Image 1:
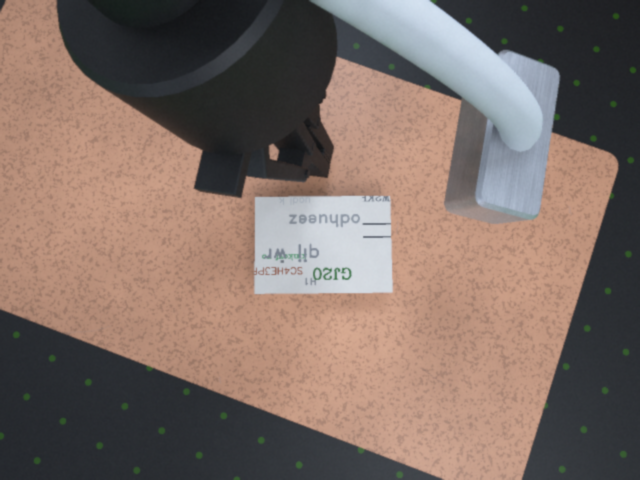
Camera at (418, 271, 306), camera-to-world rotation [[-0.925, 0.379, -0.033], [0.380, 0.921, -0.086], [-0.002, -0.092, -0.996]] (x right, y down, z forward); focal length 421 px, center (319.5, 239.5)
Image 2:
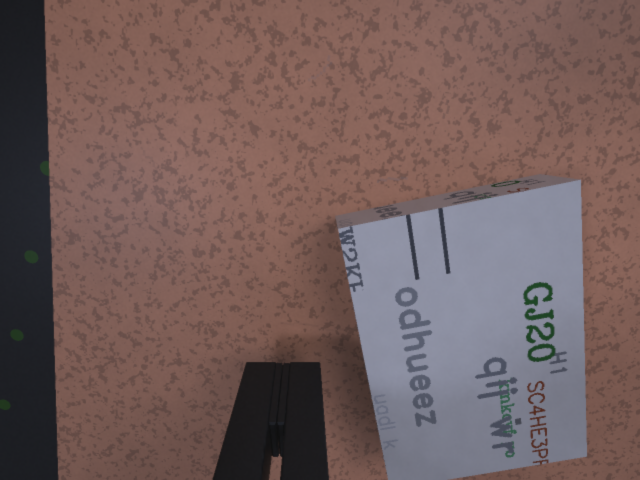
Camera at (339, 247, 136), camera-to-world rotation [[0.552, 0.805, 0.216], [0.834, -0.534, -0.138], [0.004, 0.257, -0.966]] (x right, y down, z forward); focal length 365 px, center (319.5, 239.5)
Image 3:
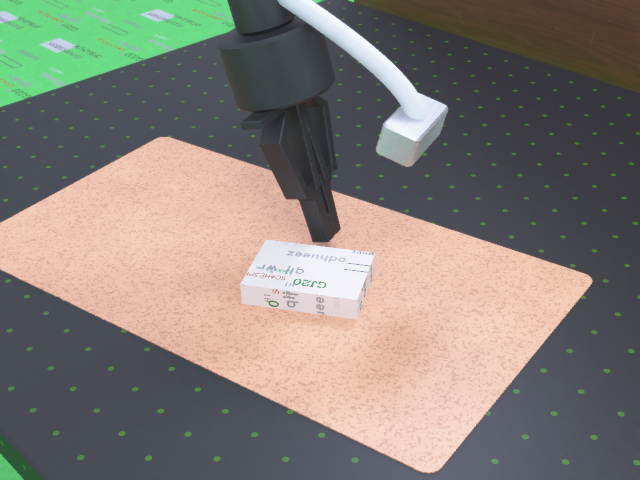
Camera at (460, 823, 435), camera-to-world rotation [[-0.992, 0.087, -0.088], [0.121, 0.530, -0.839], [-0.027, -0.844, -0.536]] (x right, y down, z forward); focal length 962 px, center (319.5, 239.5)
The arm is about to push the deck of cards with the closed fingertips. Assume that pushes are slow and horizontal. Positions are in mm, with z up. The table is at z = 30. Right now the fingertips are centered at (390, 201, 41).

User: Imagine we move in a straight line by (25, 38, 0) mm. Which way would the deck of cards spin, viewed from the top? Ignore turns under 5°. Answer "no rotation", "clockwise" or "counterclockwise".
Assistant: counterclockwise

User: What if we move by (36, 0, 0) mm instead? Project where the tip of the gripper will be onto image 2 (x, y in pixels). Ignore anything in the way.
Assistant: (348, 460)

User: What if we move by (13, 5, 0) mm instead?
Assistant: (323, 401)

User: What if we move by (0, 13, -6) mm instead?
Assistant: (319, 347)
